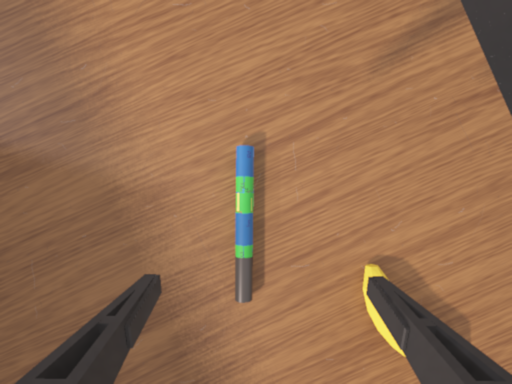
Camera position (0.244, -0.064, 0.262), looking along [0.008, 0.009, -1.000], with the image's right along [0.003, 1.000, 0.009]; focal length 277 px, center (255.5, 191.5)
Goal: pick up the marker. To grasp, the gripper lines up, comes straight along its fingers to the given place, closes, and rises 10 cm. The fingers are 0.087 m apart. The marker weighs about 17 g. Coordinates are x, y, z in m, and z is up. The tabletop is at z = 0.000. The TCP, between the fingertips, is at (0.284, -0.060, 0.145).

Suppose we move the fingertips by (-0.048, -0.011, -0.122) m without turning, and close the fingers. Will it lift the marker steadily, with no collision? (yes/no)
no

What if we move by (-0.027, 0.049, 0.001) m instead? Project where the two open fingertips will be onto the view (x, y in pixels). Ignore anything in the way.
(278, 219) and (484, 221)

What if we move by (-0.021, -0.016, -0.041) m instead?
(156, 222) and (308, 223)
